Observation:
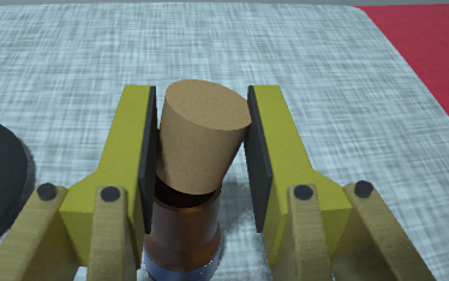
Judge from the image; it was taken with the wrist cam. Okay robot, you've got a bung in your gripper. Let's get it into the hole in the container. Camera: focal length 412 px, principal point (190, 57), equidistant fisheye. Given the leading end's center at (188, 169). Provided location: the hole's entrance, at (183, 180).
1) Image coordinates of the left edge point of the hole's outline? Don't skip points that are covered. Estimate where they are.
(148, 179)
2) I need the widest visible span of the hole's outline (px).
69 px
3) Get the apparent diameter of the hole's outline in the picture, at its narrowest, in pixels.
52 px
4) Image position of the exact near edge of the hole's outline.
(182, 208)
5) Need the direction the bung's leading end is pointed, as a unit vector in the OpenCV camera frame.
[-0.24, 0.88, 0.40]
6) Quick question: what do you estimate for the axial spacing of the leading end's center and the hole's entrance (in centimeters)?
1.85 cm
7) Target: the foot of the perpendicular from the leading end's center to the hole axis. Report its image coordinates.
(184, 148)
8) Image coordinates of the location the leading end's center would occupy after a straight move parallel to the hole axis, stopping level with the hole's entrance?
(187, 201)
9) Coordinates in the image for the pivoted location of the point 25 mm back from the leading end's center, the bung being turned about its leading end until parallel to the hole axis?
(190, 115)
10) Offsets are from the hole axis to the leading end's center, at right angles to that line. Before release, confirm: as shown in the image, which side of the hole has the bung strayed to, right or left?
Right
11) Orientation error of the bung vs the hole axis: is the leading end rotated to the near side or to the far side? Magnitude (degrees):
near side, 8°
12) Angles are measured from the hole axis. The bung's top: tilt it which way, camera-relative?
Toward the camera.
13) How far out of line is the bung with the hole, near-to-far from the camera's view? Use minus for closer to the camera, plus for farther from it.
-10.4 mm
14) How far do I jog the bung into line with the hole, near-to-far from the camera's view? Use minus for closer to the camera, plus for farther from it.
+10.4 mm
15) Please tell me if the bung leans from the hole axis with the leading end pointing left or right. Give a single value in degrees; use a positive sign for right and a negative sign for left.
-12
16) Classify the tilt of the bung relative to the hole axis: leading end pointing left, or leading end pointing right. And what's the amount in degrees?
left, 12°
